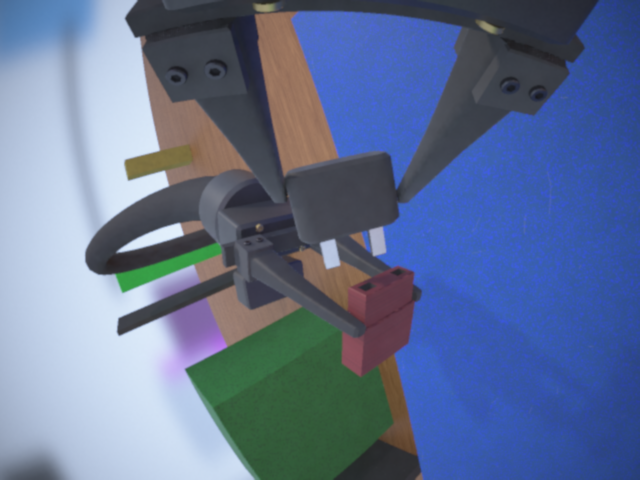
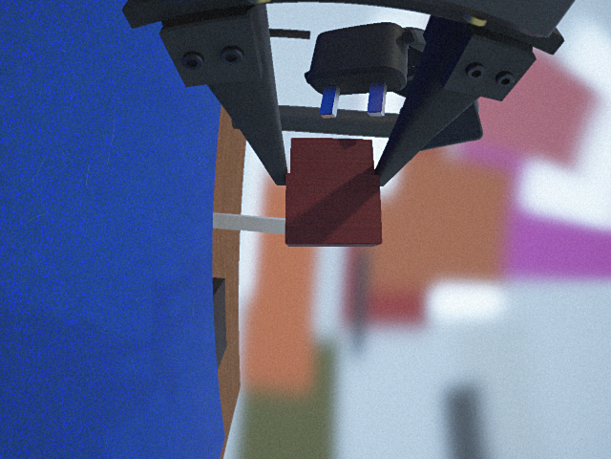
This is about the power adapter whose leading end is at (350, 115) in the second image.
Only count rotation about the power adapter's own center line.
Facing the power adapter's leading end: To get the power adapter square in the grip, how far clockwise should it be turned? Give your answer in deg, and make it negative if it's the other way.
-9
